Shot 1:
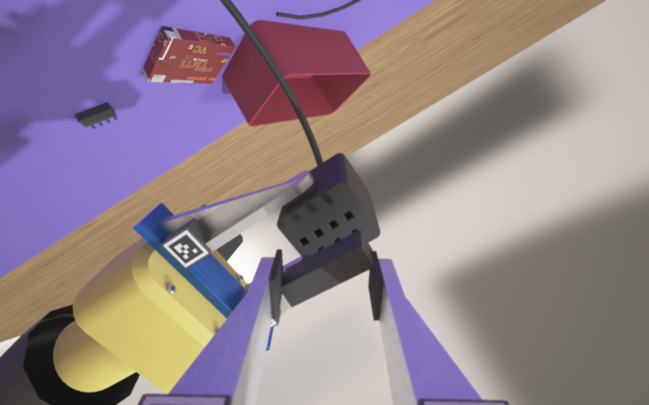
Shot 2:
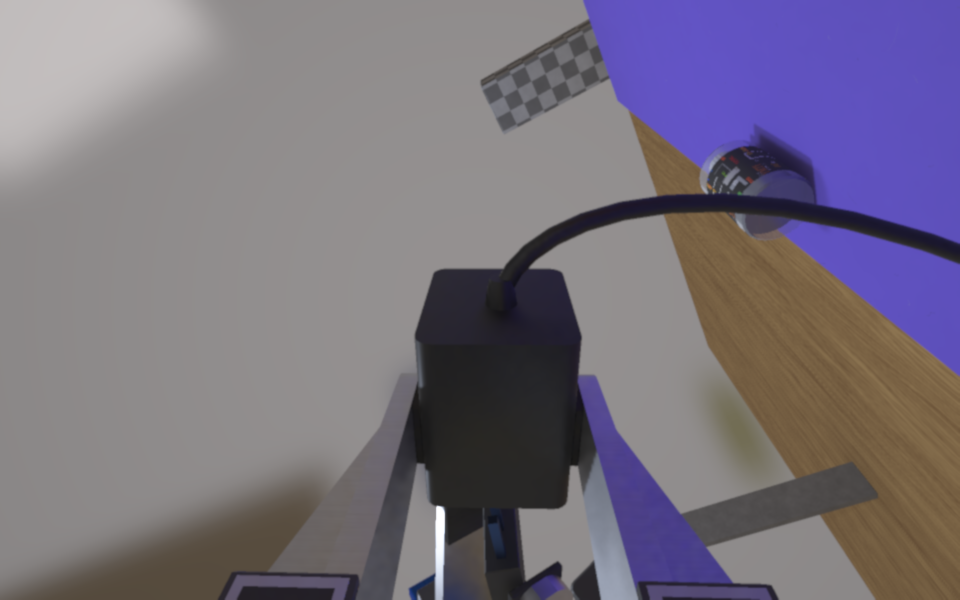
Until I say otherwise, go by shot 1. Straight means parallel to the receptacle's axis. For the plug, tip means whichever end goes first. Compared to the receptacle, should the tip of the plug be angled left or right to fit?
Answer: Left.
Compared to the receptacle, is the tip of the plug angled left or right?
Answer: Right.
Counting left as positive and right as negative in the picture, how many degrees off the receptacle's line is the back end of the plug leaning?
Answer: 4°
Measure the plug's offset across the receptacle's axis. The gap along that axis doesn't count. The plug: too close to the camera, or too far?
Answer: Too far
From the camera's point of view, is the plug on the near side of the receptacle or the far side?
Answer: The far side.
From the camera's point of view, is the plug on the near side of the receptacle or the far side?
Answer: The far side.
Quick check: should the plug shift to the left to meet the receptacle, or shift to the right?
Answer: It should shift to the left.
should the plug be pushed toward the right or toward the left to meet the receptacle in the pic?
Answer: toward the left
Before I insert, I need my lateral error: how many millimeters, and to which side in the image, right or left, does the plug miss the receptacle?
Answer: 2.2 mm, right
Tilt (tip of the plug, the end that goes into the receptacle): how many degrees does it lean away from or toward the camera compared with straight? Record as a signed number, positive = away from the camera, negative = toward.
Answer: 9°
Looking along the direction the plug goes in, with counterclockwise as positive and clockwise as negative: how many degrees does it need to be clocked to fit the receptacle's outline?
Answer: 3°
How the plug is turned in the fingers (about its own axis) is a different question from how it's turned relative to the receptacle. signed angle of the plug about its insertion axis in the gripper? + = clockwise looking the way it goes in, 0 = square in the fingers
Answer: -32°
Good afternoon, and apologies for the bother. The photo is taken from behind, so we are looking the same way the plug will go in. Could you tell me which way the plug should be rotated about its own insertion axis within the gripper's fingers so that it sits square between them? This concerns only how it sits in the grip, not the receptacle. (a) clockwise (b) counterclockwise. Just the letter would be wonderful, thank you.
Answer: a
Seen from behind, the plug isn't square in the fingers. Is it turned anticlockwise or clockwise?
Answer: anticlockwise
